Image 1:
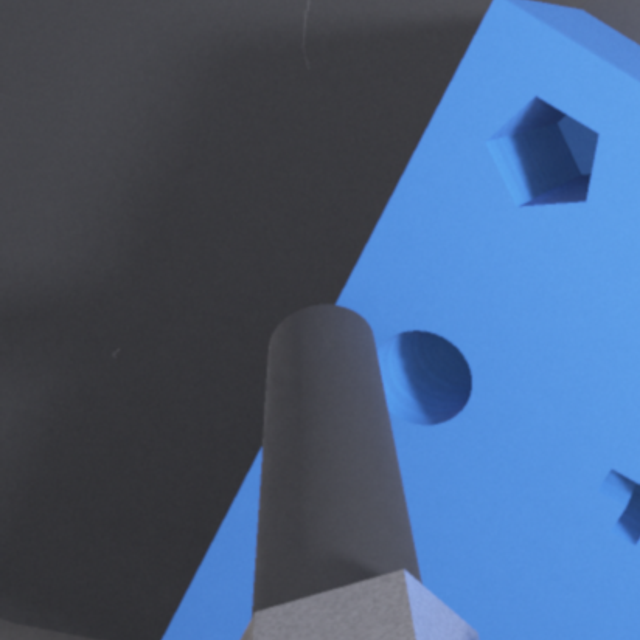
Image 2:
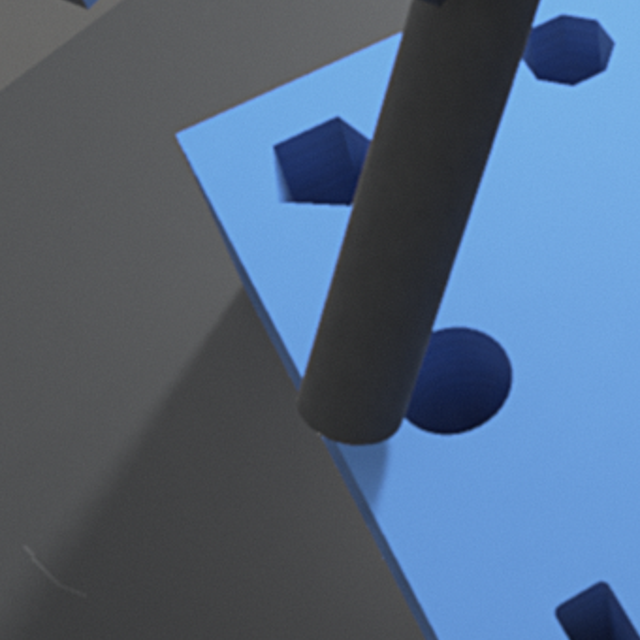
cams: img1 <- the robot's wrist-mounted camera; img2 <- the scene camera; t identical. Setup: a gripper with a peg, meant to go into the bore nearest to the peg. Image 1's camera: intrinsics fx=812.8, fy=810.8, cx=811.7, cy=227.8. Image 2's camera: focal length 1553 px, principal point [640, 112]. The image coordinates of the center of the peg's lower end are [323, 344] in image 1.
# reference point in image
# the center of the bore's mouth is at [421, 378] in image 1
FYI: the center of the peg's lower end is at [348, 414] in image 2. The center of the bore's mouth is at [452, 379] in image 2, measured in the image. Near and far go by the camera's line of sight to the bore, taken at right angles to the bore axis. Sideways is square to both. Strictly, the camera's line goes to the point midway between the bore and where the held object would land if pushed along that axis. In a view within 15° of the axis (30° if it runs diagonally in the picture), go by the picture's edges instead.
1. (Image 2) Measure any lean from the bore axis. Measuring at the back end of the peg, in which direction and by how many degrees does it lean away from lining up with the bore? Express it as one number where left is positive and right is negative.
-28°
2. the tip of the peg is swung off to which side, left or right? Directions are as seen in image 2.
left
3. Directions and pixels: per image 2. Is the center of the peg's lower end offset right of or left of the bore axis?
Left
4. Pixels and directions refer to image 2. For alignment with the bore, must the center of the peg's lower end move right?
Yes
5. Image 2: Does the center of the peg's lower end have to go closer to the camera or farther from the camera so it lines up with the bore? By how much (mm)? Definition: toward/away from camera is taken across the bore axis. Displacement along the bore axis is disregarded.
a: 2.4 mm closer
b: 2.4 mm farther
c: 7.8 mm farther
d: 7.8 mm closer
b
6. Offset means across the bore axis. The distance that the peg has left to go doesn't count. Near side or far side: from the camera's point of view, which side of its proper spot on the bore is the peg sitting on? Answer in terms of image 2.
Near side
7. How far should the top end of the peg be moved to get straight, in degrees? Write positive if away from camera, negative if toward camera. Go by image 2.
-17°
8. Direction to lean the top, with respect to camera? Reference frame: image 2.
Toward the camera.
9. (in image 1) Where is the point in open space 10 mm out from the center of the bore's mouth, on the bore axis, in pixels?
[390, 403]
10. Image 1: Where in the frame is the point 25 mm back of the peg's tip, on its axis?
[328, 420]
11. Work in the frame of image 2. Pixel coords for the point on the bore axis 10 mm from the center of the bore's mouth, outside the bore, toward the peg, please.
[442, 343]
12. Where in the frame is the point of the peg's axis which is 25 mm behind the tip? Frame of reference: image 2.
[395, 262]
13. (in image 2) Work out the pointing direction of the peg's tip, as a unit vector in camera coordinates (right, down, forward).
[-0.32, 0.85, 0.42]
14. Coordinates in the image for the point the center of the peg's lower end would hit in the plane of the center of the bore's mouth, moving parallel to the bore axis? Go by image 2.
[355, 431]
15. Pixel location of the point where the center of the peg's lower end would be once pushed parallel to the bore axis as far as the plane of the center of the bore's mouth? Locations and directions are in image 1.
[341, 333]
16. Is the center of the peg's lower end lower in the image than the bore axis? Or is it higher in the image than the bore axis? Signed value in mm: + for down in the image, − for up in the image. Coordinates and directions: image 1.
-13.5
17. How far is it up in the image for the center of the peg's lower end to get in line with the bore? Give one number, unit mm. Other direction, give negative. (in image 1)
-13.5
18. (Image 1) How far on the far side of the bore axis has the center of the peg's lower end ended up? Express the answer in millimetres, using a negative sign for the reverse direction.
+6.1
